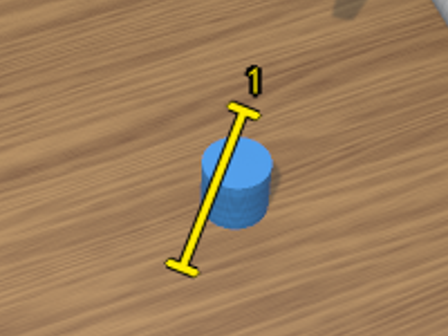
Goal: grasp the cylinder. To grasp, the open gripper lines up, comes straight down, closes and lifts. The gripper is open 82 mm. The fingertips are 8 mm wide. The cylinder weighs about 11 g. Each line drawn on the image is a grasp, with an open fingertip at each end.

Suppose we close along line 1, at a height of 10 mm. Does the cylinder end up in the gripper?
Yes
